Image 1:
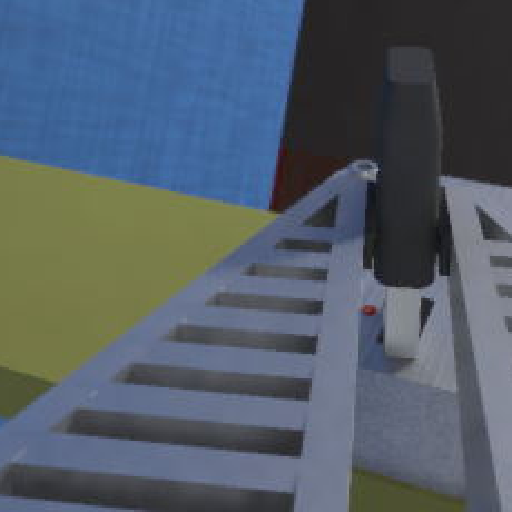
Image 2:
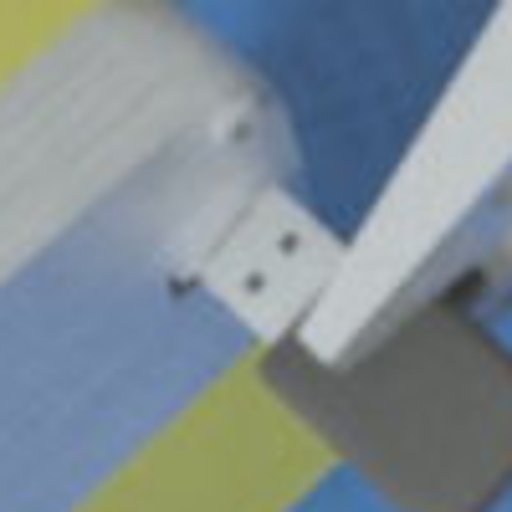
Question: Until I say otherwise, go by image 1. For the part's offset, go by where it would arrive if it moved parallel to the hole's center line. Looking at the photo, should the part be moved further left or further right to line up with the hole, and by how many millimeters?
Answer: Further right, 0.8 mm
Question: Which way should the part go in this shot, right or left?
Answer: It should go right.
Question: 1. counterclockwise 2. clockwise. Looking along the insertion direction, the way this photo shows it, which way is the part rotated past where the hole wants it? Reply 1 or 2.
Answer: 1
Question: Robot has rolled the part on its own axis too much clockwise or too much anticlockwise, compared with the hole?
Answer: anticlockwise
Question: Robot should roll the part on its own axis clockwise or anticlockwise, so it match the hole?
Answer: clockwise
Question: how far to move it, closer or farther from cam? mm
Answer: farther, 2.8 mm
